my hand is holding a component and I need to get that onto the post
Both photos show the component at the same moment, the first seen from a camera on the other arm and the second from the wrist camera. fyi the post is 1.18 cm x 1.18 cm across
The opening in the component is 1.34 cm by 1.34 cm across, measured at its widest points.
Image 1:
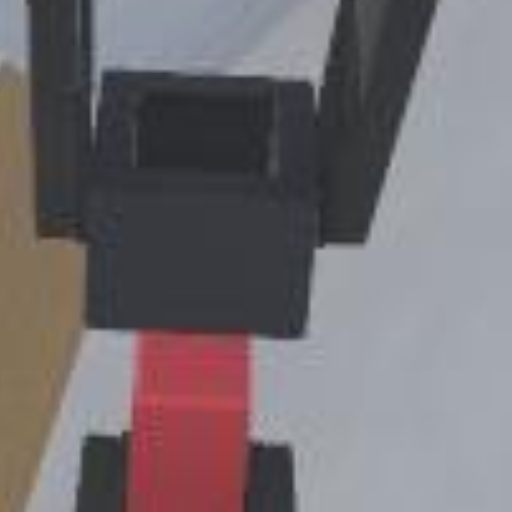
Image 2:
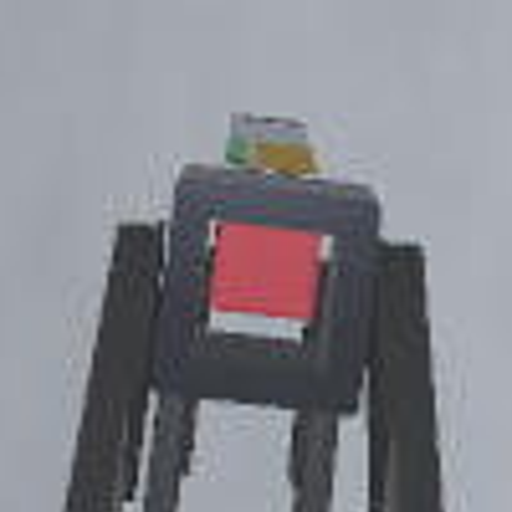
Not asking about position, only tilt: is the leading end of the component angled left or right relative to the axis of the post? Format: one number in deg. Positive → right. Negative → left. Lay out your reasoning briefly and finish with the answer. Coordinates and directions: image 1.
Leading end at (197, 268)
10 mm back along its center line: (202, 184)
If it were straight, that would be at (202, 184)
The difference has a component of 0.0 px left
At about 10.4 px/mm, that's 0.0 / 10.4 = 0.0 mm
Its tail end leans asin(0.0 / 10) = 0° that way
Answer: 0
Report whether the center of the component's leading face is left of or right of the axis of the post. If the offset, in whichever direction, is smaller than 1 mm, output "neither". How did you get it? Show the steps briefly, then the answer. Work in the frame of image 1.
Leading end at (197, 268), post at (193, 361)
Gap along the axis ≈ 11.1 mm
Pushed straight on, it lands at (191, 356)
Its miss has a component of 2.0 px left
Scale that way ≈ 9.87 px/mm
Offset = 2.0 / 9.87 = 0.2 mm
Answer: neither
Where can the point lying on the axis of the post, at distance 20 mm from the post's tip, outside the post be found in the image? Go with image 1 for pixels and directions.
(203, 198)
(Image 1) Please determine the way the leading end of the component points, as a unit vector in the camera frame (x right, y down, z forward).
[-0.06, 0.88, 0.46]
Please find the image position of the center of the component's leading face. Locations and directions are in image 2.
(266, 272)
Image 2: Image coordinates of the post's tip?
(266, 264)
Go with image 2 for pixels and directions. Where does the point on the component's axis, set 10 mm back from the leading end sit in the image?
(266, 287)
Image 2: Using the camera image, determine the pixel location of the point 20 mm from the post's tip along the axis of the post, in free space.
(267, 292)
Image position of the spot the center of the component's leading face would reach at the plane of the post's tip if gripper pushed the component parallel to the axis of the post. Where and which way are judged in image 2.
(266, 257)
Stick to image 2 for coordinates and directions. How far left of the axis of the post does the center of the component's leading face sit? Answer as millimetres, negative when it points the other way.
+0.1
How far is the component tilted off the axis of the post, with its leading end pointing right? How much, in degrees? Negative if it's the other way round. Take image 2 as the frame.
0
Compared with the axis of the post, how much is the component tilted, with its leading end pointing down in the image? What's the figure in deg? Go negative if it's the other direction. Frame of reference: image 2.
0
